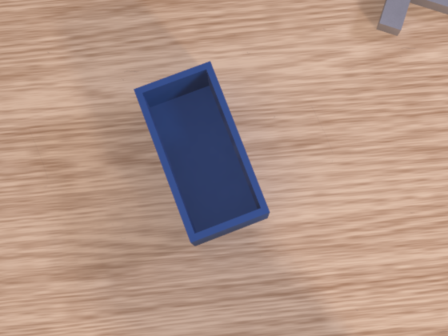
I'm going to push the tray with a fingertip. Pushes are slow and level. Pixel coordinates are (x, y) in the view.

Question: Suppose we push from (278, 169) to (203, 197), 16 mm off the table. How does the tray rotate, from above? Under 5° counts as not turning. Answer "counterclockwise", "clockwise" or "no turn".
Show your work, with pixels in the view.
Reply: In the view, it goes mostly left.
The center of mass is at (202, 156).
The push's line passes below the center of mass.
Pushing left, below the center of mass, turns it clockwise.
Answer: clockwise
